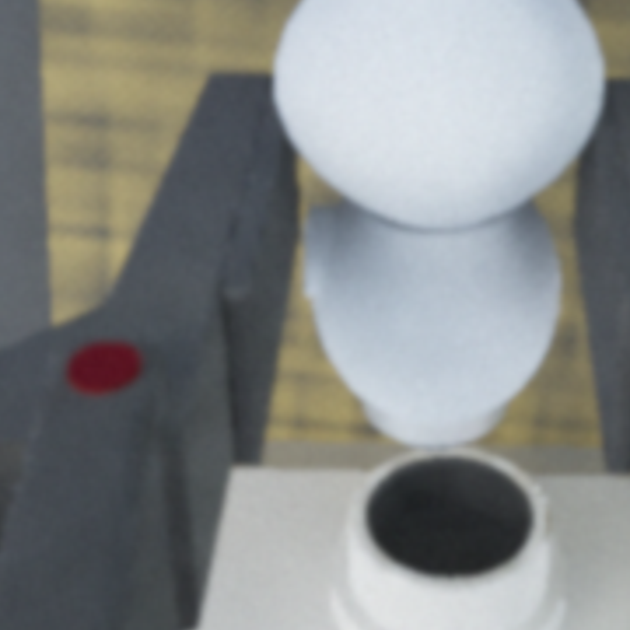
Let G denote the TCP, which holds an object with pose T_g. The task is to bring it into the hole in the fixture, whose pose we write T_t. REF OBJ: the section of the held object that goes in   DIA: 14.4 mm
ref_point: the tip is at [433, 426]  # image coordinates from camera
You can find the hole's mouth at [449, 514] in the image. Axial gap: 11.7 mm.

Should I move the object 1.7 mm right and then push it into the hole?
Yes. It's already straight, so go ahead.
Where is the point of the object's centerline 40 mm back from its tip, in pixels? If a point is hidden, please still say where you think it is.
[438, 66]
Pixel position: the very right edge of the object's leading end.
[470, 427]
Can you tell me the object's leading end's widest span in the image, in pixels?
72 px
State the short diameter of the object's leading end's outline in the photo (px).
48 px
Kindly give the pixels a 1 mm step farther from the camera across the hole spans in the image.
7.0
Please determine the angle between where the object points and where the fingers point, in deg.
90.0°
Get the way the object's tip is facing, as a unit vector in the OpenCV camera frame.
[0.00, 0.87, 0.49]
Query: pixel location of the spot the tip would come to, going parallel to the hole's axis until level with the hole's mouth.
[432, 513]
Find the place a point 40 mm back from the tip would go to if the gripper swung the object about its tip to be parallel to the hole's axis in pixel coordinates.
[438, 66]
